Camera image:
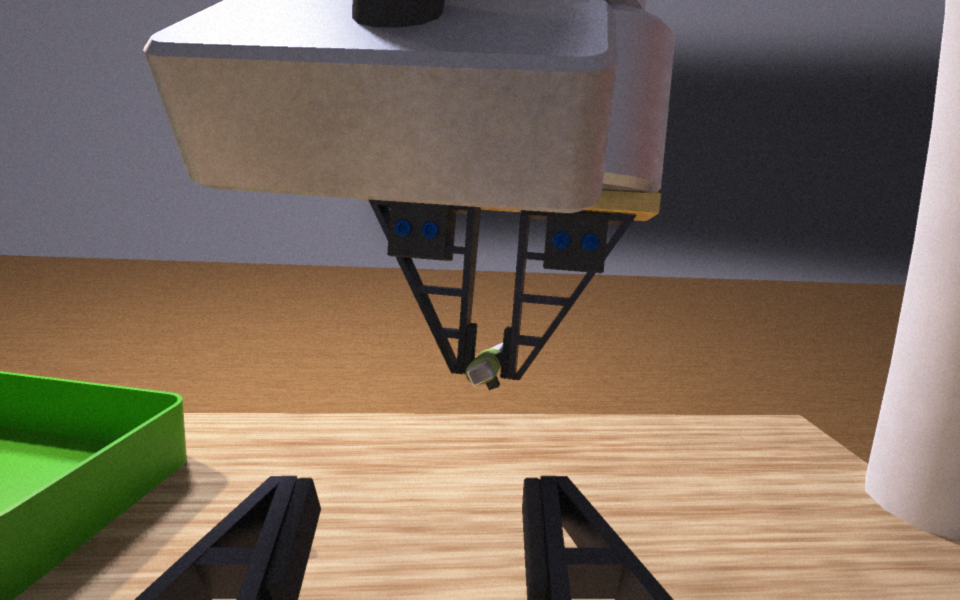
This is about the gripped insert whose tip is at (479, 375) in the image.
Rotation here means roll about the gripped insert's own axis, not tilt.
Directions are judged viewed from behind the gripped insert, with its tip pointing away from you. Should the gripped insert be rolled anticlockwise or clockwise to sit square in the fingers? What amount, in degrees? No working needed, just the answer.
30° anticlockwise
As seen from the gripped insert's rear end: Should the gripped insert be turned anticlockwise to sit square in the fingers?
Yes
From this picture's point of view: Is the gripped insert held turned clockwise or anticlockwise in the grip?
Anticlockwise
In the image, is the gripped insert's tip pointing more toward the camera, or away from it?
Toward
